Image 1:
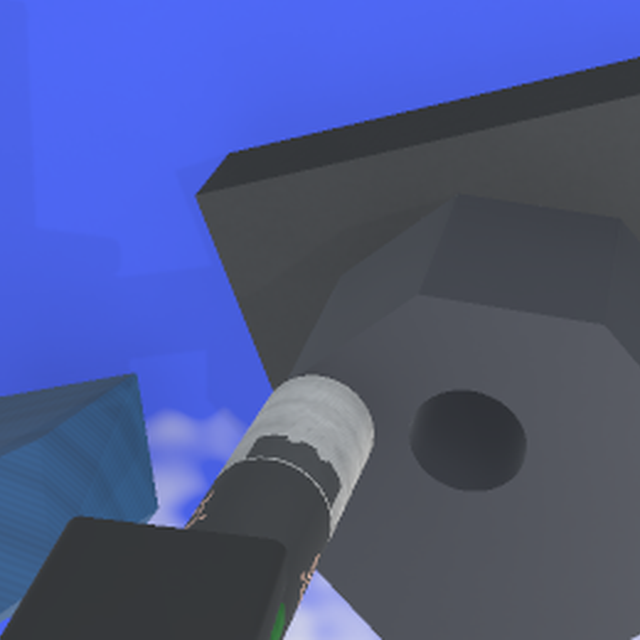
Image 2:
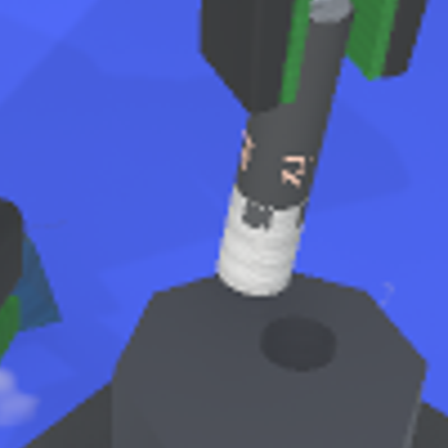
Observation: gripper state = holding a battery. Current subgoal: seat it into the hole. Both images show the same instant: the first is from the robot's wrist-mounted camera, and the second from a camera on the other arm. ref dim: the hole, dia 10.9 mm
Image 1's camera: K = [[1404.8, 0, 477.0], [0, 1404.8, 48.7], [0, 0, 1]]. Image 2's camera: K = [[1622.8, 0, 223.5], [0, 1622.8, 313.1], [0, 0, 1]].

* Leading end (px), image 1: (318, 426)
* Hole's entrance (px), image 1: (467, 441)
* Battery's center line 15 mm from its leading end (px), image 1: (269, 516)
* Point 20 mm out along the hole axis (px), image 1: (424, 594)
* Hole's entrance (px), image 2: (298, 343)
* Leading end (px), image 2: (253, 274)
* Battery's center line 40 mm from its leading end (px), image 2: (308, 27)
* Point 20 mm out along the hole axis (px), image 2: (313, 231)
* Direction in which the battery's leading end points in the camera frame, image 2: [-0.17, 0.77, 0.62]
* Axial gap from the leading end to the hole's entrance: 2 mm
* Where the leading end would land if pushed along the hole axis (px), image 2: (252, 283)
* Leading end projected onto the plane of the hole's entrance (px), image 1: (323, 415)

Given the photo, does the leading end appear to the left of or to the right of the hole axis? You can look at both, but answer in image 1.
Left

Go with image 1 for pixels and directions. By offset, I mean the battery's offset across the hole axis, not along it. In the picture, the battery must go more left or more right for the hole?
More right

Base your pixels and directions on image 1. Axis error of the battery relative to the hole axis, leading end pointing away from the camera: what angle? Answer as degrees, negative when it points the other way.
7

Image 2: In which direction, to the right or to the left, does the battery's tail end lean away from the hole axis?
Right

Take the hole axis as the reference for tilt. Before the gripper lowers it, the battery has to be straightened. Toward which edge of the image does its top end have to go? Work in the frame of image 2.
Left
